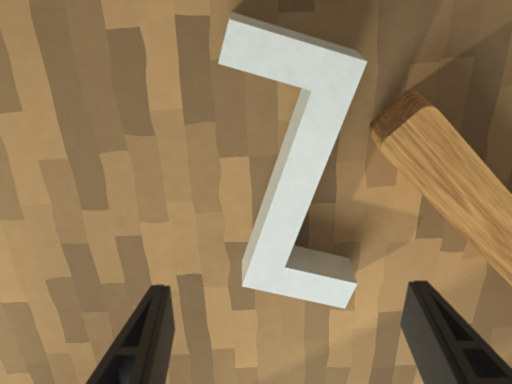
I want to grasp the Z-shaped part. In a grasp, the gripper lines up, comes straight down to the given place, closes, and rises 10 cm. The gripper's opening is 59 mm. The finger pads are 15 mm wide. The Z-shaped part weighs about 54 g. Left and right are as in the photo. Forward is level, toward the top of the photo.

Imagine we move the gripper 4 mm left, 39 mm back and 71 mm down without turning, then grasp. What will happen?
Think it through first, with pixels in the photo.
Open fingertips: (194, 262) and (330, 259)
Their height above the table: 30 mm
Way in: clear.
Between the pads: nothing. They close 10 mm short of it.
Answer: The fingers miss it, and close on air.
